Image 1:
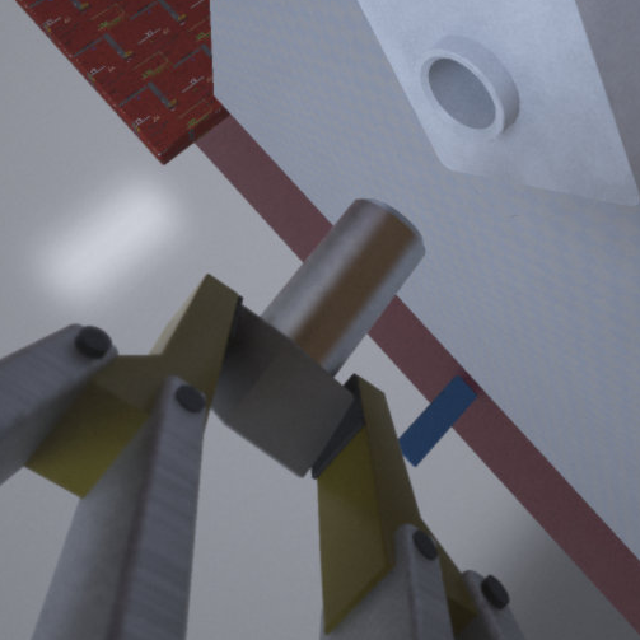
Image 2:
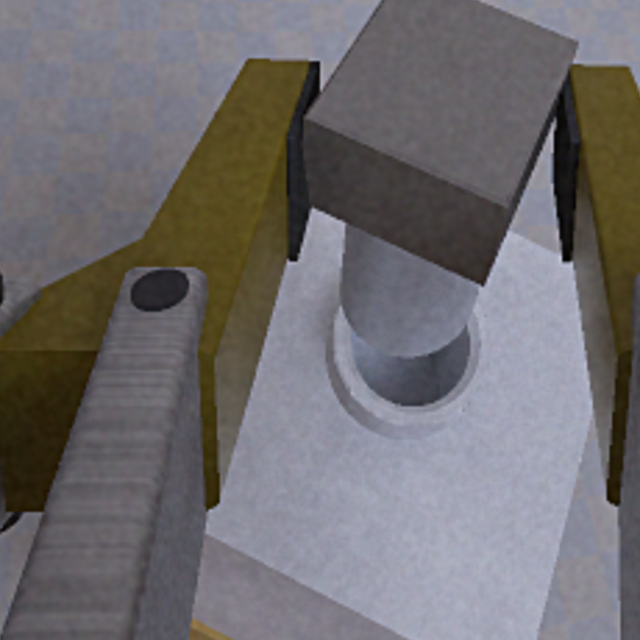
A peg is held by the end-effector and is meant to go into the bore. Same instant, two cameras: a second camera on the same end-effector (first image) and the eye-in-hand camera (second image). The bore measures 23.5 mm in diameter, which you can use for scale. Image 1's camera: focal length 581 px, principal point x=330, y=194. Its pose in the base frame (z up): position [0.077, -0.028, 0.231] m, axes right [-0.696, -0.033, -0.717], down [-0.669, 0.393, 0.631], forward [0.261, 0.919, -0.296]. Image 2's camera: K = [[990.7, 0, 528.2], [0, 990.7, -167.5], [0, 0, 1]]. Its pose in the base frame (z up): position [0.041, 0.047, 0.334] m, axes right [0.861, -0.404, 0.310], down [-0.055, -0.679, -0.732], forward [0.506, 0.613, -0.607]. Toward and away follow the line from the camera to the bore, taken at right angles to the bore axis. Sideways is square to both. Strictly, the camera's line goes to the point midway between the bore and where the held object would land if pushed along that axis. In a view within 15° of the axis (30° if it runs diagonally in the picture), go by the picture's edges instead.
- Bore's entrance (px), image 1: x=456, y=98
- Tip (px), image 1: x=393, y=222
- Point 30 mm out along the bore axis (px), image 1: x=381, y=165
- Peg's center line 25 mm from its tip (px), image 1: x=328, y=305
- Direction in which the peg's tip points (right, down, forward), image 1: [0.61, -0.74, 0.28]
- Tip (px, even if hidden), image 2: x=408, y=291
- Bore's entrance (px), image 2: x=413, y=336
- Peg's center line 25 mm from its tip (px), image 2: x=424, y=208
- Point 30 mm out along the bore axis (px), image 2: x=455, y=263
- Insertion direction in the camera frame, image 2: [-0.31, 0.73, 0.61]
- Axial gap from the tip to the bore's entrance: 41.4 mm
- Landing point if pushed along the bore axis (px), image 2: x=353, y=394
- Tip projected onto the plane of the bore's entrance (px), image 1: x=503, y=119

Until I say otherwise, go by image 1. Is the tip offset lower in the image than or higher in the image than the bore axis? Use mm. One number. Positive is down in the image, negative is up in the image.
12.4

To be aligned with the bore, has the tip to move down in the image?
No

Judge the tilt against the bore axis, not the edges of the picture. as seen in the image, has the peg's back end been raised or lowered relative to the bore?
it's been lowered.

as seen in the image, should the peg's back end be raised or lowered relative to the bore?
it should be raised.

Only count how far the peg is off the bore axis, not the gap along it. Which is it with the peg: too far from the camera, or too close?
Too close to the camera, 9.0 mm.

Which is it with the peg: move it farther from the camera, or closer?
Move it farther from the camera, 9.0 mm.
